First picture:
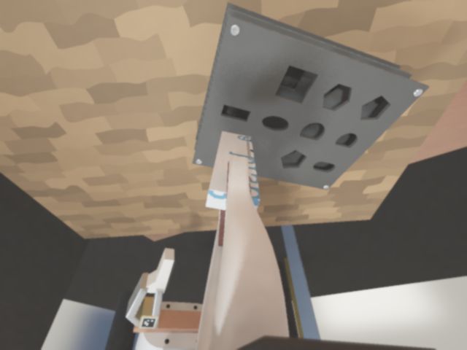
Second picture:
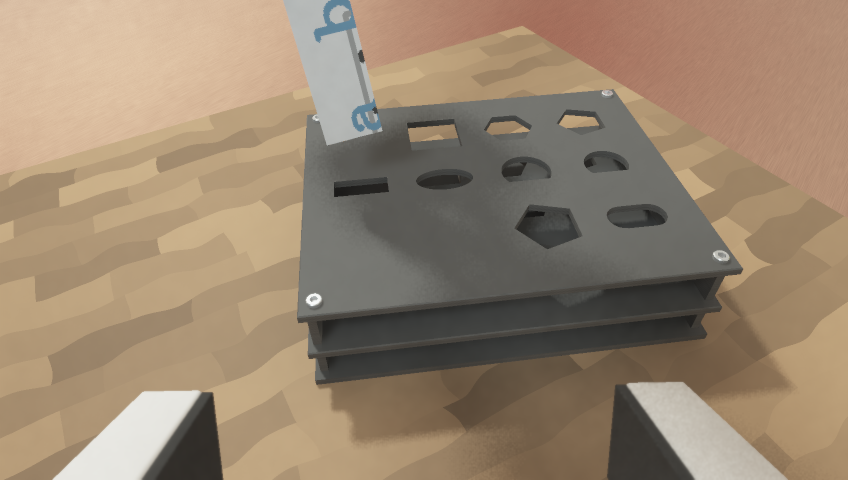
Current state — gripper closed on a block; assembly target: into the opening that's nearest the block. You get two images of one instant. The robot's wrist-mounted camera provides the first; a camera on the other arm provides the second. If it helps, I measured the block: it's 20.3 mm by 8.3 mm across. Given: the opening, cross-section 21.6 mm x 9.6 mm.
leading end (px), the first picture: (235, 139)
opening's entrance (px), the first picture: (235, 113)
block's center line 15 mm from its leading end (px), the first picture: (235, 147)
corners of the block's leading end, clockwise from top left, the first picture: (222, 131), (250, 136), (248, 147), (220, 142)
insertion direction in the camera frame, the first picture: [-0.01, -0.73, 0.68]
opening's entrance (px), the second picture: (361, 186)
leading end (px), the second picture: (354, 135)
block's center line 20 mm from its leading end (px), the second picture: (338, 80)
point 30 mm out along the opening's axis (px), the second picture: (352, 122)
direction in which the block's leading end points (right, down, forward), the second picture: [0.20, 0.86, 0.46]
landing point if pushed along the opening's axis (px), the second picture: (361, 193)
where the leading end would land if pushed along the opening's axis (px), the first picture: (233, 118)
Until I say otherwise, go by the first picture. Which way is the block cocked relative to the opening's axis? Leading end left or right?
right
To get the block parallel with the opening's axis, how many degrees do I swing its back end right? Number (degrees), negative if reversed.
1.8
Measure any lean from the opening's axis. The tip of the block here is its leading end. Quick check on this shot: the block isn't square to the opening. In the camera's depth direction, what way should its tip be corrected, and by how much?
Toward the camera, 19.2°
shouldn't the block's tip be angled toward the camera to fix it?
yes
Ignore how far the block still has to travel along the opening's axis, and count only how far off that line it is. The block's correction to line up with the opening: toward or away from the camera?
Toward
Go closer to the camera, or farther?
Closer.
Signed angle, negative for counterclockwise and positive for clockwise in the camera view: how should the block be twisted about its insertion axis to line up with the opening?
5.9°
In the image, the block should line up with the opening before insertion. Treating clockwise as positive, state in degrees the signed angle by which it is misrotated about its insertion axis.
-5.9°
